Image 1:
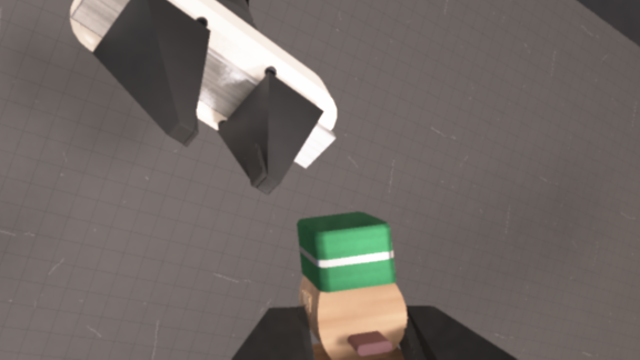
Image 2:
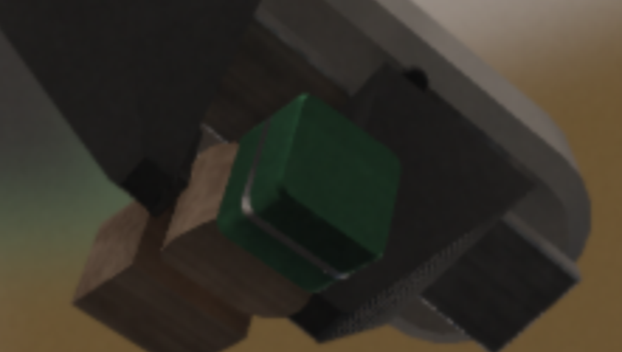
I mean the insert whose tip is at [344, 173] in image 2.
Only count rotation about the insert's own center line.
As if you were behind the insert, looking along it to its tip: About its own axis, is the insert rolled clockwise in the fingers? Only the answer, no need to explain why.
yes
